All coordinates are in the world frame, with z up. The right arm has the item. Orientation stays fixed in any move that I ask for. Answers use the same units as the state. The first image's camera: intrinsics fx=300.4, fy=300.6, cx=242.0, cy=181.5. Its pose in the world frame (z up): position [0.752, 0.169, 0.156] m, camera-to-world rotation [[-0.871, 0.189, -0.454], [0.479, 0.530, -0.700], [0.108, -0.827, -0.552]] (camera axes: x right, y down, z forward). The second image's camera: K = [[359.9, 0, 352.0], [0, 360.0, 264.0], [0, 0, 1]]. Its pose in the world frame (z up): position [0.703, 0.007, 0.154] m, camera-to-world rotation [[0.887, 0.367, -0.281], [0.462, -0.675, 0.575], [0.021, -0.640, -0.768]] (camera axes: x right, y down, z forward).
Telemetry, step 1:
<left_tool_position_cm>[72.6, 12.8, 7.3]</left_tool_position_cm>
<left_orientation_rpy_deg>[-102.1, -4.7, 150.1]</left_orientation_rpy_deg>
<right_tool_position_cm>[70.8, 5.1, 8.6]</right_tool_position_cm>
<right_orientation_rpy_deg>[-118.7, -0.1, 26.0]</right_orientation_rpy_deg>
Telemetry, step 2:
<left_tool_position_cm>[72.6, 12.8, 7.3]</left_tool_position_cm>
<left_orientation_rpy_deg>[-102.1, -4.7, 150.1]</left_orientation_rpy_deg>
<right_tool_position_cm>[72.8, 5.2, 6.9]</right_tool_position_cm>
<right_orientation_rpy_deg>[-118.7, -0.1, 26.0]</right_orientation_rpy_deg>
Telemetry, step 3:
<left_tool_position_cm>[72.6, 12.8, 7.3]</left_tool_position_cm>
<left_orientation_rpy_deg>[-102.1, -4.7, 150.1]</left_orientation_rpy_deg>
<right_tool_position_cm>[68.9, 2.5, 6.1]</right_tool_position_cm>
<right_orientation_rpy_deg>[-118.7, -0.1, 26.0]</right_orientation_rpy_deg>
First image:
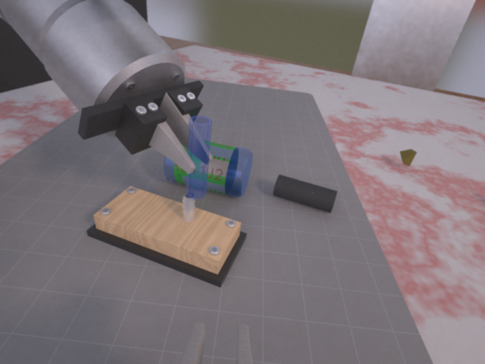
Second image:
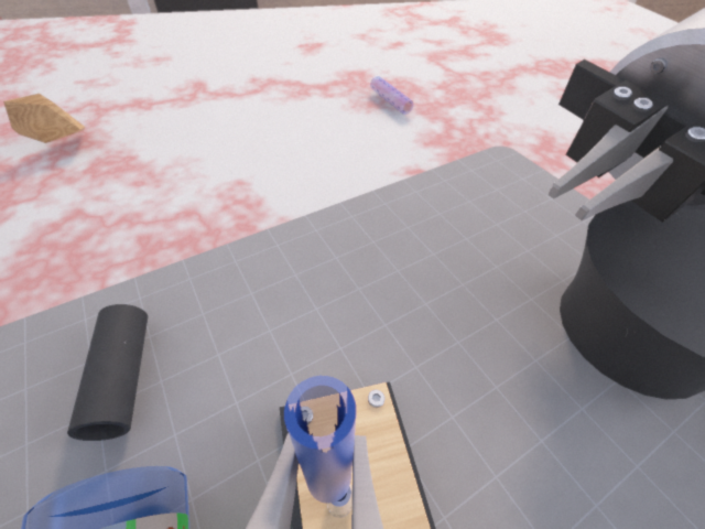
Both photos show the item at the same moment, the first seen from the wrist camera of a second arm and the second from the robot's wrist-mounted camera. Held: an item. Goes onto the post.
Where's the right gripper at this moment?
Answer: [68.9, 2.5, 6.1]

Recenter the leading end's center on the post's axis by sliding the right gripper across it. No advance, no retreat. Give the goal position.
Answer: [69.3, 2.3, 6.1]
